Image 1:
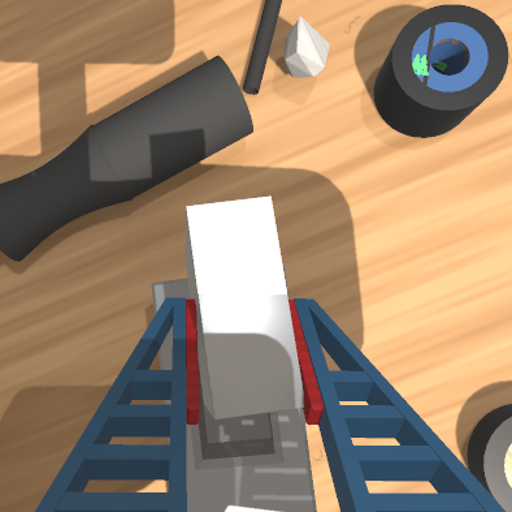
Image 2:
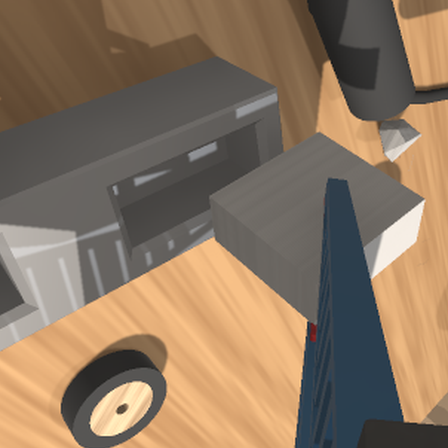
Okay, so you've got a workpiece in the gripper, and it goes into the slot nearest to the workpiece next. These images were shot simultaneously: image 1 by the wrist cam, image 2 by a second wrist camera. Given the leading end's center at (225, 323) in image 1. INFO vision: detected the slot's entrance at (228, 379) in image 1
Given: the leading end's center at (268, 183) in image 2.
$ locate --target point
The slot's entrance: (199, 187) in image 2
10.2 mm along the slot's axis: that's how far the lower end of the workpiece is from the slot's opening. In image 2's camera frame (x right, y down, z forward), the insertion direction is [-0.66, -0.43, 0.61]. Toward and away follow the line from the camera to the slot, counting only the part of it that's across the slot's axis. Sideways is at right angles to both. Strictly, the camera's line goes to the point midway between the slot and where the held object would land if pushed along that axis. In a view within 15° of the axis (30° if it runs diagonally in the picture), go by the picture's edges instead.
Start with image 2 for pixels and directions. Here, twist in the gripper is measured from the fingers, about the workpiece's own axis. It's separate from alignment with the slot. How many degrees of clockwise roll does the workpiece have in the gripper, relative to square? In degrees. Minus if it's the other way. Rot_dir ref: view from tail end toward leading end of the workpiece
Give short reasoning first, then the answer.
Across its leading end, its midline runs from (211, 218) to (318, 153)
Square in the fingers, that would run from (211, 211) to (317, 160)
So it's rolled about 8° counterclockwise
=> -8
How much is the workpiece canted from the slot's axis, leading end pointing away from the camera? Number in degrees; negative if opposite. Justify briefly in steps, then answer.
If it were straight, the workpiece would be seen about 46° from end-on
It's seen about 56° from end-on
Its tail end leans 56 - 46 = 10° away from the camera, so its leading end points towards the camera
=> -10
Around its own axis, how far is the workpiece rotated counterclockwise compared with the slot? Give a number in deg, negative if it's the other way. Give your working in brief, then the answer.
Across its leading end, its midline runs from (211, 218) to (318, 153)
Matched to the slot, that would run from (211, 217) to (318, 154)
So it's rolled about 1° counterclockwise
=> 1
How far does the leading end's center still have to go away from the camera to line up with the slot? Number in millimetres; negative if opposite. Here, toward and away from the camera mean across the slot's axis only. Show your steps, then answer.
Leading end at (268, 183), slot at (199, 187)
Gap along the axis ≈ 10.2 mm
Pushed straight in, it lands at (246, 168)
Its miss has a component of 26.2 px away from the camera
Scale that way ≈ 2.74 px/mm
Offset = 26.2 / 2.74 = 9.6 mm
=> -9.6
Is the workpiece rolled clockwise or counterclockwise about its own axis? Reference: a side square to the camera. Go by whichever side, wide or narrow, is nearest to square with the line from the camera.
clockwise
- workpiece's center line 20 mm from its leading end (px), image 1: (233, 314)
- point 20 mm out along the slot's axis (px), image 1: (225, 389)
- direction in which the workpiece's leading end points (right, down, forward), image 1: [-0.01, 0.17, 0.99]
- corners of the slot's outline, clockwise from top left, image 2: (116, 190), (259, 126), (266, 185), (136, 252)
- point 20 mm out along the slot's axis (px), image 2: (242, 221)
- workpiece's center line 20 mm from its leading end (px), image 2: (321, 222)
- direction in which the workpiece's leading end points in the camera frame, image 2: [-0.72, -0.50, 0.48]
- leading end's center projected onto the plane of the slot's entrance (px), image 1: (226, 323)
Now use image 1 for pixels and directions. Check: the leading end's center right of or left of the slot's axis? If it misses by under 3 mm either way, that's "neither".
neither
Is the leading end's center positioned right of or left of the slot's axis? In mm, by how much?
0.5 mm left
